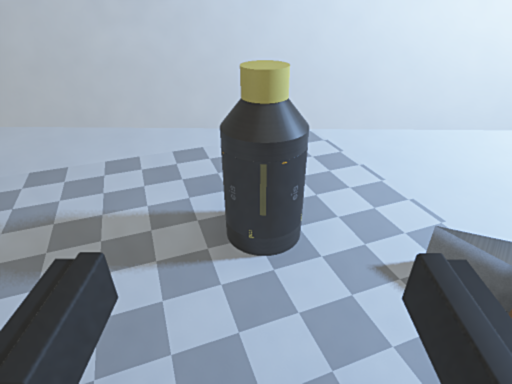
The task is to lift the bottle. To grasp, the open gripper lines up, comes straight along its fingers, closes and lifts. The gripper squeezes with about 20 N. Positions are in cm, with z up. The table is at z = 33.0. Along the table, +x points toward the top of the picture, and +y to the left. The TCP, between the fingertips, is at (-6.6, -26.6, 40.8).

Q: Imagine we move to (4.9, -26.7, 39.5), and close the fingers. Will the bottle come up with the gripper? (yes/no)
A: yes
